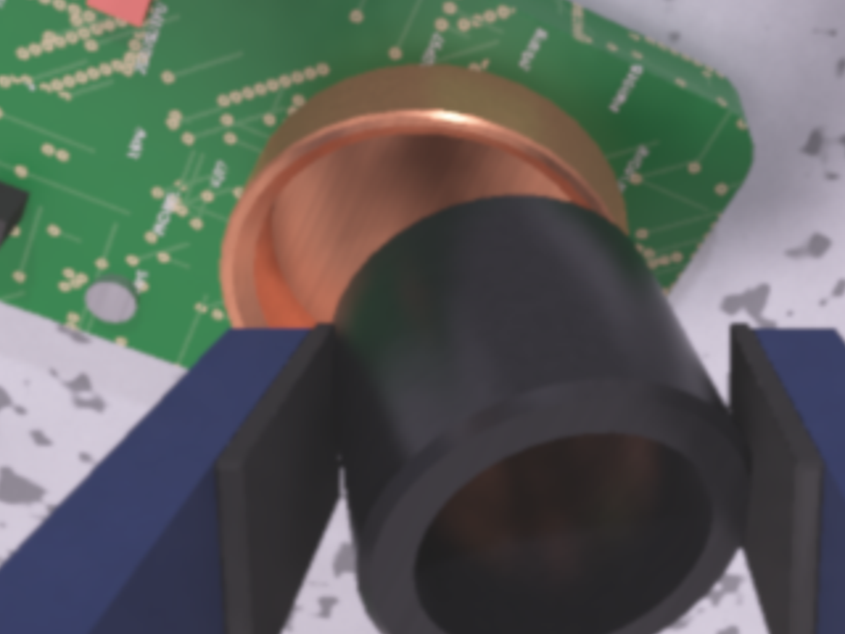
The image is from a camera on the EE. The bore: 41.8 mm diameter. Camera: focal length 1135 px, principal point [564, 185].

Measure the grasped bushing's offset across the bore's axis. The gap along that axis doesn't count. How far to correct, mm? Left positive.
9 mm

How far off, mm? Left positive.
-9 mm

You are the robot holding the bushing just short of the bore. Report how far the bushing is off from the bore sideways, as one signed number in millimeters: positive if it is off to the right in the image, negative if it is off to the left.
+9 mm

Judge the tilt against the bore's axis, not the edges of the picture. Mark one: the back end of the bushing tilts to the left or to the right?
right

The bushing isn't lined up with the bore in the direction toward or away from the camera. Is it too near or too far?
Too near
